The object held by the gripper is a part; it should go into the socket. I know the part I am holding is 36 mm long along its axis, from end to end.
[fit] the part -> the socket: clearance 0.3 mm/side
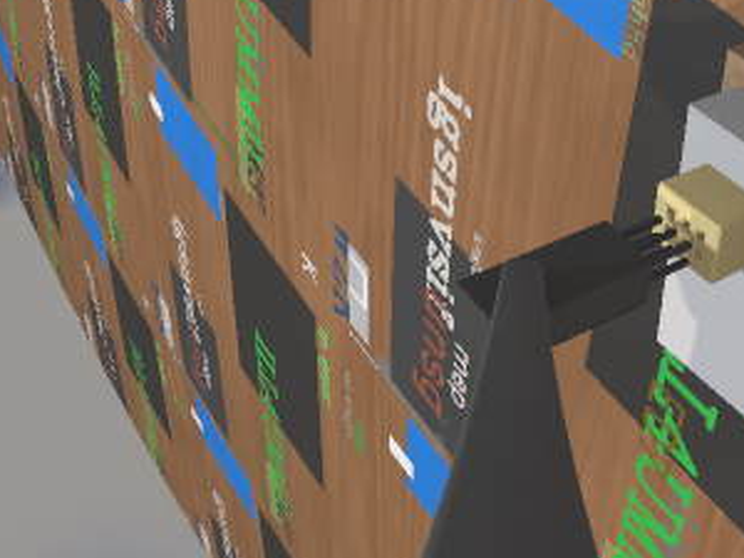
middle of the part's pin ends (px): (673, 240)
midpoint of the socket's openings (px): (683, 233)
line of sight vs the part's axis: 56.0°
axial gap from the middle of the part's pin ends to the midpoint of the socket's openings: 1.5 mm
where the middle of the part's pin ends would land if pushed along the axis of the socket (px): (680, 237)
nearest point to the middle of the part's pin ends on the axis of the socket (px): (676, 237)

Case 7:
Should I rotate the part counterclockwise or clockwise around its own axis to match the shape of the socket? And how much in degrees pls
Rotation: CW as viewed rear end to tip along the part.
counterclockwise, 3.0°

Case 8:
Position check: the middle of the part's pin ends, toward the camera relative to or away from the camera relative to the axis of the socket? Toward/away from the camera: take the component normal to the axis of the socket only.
away

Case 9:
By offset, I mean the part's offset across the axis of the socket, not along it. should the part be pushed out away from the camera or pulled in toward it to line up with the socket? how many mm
pulled in toward the camera, 1.2 mm

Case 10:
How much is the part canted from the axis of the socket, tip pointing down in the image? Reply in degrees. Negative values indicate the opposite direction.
-0.2
